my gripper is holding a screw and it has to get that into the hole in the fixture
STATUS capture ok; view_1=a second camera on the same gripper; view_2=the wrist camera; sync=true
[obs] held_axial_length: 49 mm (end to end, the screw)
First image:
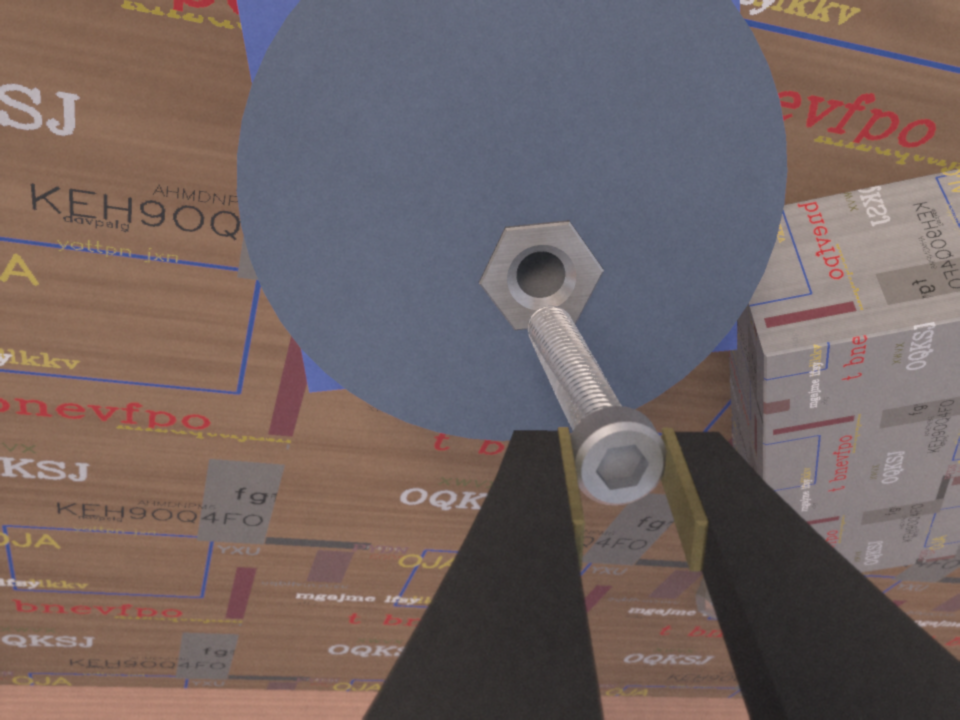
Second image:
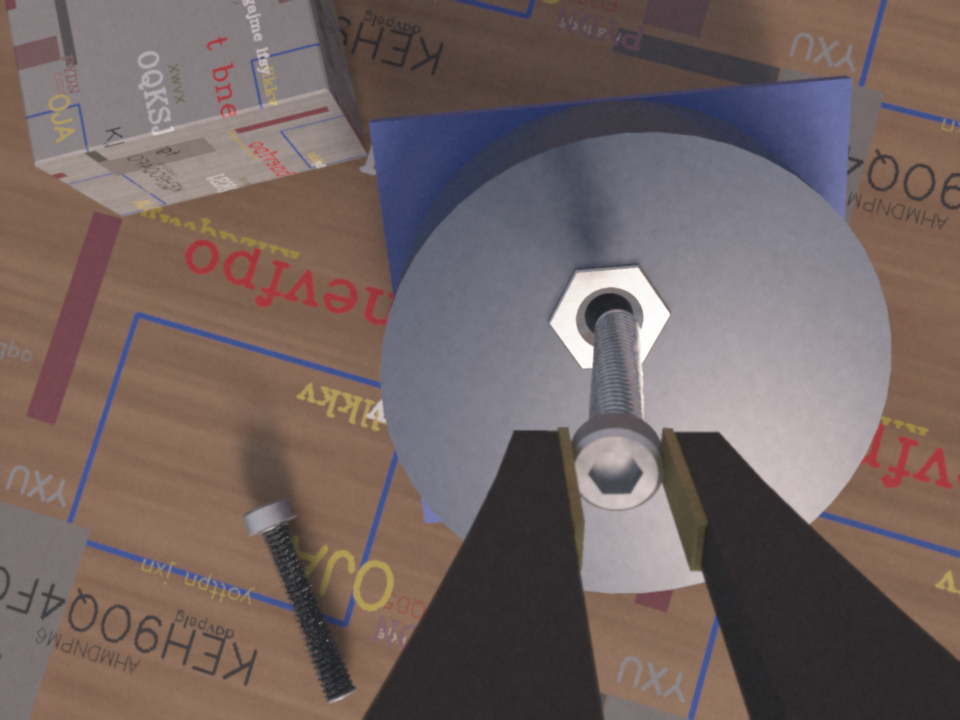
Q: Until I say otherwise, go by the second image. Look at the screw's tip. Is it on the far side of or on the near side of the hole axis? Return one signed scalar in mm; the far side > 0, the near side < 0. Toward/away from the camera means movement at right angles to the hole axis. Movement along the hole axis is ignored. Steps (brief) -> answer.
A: The second image: tip at (617, 329), hole at (609, 319)
The first image: tip at (549, 325), hole at (541, 278)
Let g be the gap along the axis, d the offset away from the second image's camera, and s the offset to the right in the second image
s ≈ 0.9 mm
In the second image it looks 2.1 mm out along the axis: 0.38 g + 0.92 d - 0.01 s = 2.1
In the first image it looks 8.3 mm out along the axis: 0.34 g - 0.94 d + 0.01 s = 8.3
Solving: g = 14.3 mm, d = -3.6 mm
=> -3.6
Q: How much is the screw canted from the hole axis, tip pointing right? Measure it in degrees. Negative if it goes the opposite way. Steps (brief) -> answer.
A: Tip at (617, 329)
30 mm back along its center line: (616, 407)
If it were straight, that would be at (636, 407)
The difference has a component of 19.8 px left
At about 6.89 px/mm, that's 19.8 / 6.89 = 2.9 mm
Its rear end leans asin(2.9 / 30) = 6° that way, so its tip points right
=> 6
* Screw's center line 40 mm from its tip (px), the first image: (605, 434)
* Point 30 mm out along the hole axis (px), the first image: (558, 341)
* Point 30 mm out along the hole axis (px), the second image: (626, 388)
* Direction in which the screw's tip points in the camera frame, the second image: [0.13, -0.41, 0.90]
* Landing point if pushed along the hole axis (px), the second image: (610, 300)
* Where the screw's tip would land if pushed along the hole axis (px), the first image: (541, 297)
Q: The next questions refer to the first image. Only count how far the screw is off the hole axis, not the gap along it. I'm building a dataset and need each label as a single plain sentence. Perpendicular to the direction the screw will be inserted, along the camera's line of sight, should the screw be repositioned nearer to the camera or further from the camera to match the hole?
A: It should be repositioned nearer to the camera.
